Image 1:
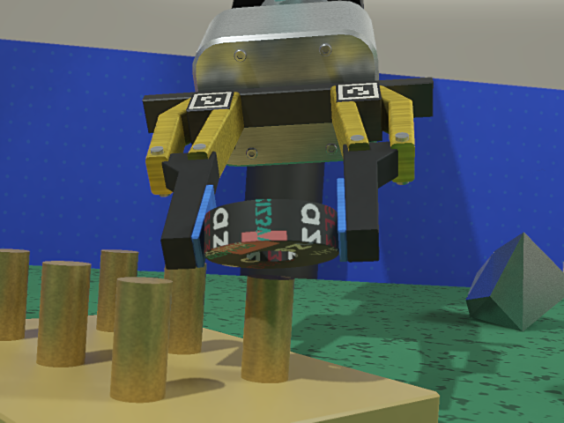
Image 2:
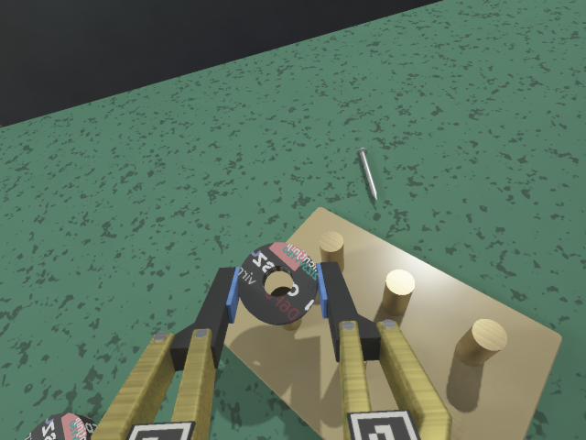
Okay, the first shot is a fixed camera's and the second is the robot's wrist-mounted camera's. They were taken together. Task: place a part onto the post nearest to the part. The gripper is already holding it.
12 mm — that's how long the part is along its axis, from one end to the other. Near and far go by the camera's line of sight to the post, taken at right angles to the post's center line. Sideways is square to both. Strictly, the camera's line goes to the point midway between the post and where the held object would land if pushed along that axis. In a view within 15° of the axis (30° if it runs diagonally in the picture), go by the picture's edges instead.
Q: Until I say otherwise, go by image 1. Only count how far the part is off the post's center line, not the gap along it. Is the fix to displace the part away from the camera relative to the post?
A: Yes
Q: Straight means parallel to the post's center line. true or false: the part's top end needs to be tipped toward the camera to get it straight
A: true
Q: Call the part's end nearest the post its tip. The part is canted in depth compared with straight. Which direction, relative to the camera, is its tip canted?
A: Toward the camera
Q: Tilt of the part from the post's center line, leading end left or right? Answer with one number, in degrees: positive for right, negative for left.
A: 5
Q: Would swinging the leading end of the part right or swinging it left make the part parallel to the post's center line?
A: left
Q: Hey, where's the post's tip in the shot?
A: [271, 277]
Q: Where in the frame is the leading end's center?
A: [272, 256]
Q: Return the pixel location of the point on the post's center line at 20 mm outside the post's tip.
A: [275, 210]
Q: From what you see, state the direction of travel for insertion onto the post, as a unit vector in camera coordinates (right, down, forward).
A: [-0.06, 1.00, 0.00]
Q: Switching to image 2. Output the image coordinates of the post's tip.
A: [282, 298]
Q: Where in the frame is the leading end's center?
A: [279, 285]
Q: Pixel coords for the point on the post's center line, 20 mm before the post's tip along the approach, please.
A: [275, 282]
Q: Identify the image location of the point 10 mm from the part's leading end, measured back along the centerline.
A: [278, 281]
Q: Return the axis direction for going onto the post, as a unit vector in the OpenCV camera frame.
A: [0.14, 0.60, 0.79]
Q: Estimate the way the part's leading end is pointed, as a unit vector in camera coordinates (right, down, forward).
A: [0.02, 0.38, 0.93]
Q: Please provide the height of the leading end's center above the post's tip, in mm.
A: 6.7 mm
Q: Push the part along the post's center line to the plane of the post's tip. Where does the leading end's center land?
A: [281, 290]
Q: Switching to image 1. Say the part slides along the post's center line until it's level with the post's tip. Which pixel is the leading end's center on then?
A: [270, 278]
